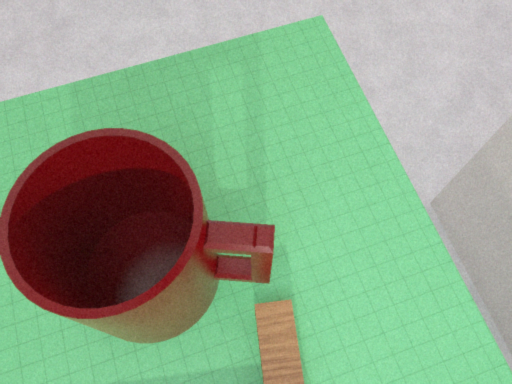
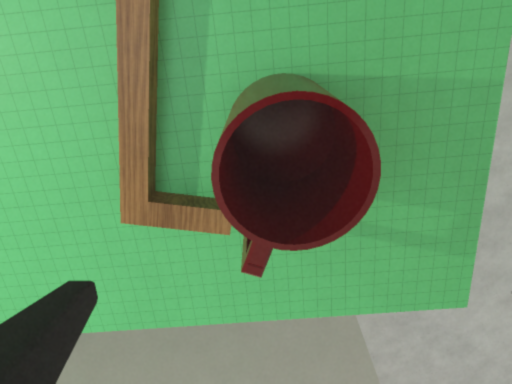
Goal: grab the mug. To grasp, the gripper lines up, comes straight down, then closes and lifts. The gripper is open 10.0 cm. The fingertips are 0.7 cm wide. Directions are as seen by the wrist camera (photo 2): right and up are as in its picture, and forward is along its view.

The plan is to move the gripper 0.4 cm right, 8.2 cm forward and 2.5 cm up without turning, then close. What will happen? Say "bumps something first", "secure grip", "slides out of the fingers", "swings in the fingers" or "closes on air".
secure grip

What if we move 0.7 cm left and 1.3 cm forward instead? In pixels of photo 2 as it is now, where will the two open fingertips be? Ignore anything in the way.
(93, 277) and (455, 273)

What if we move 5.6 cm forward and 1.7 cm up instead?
(158, 209) and (412, 206)
